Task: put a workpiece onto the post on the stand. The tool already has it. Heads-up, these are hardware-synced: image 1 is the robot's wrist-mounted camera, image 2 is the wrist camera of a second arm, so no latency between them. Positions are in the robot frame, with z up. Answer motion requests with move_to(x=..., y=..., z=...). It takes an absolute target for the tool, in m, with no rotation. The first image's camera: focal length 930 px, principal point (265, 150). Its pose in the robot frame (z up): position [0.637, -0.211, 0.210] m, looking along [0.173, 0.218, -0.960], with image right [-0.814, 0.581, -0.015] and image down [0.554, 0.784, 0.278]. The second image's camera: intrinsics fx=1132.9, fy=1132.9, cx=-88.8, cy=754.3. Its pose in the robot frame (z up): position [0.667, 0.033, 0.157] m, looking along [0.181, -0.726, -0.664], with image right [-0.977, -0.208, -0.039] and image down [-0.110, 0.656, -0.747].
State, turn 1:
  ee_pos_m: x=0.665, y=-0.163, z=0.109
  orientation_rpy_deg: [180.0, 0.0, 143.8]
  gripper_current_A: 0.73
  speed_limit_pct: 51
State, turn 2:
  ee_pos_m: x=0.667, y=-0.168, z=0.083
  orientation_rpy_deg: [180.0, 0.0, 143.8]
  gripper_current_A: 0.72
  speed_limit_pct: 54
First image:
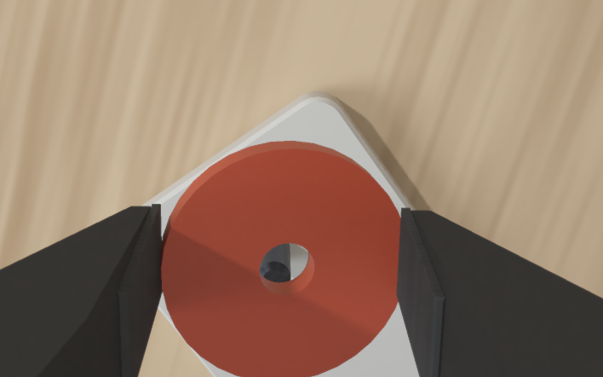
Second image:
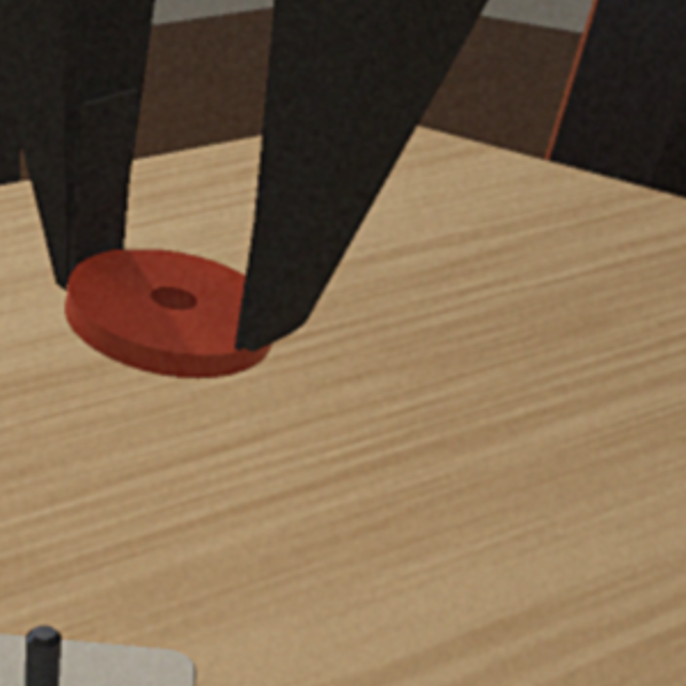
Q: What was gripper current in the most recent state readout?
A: 0.72 A
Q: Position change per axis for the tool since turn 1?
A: x=0.002, y=-0.005, z=-0.026
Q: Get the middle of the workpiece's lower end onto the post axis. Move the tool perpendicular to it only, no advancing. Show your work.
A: Now at x=0.667, y=-0.168, z=0.083
Move by x=0.017, y=0.021, z=0.000
x: 0.667 + 0.017 = 0.684
y: -0.168 + 0.021 = -0.147
z: 0.083 + 0.000 = 0.083
So: move_to(x=0.684, y=-0.147, z=0.083)
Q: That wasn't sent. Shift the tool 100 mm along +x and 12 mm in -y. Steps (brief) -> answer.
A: Now at x=0.667, y=-0.168, z=0.083
Move by x=0.100, y=-0.012, z=0.000
x: 0.667 + 0.100 = 0.767
y: -0.168 - 0.012 = -0.180
z: 0.083 + 0.000 = 0.083
So: move_to(x=0.767, y=-0.180, z=0.083)
